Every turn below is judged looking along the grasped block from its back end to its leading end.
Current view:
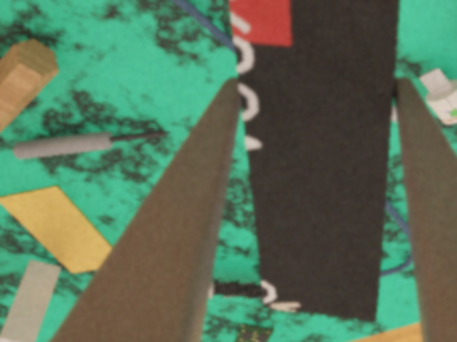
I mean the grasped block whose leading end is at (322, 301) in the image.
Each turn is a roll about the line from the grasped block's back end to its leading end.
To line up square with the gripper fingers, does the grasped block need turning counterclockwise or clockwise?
counterclockwise
